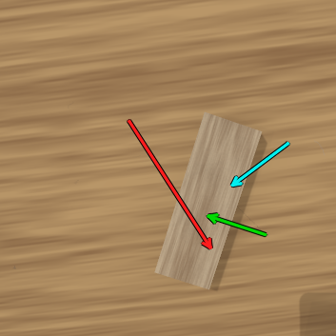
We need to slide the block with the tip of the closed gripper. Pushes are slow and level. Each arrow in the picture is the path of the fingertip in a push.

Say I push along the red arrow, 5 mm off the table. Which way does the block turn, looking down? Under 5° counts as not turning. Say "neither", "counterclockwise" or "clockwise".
counterclockwise
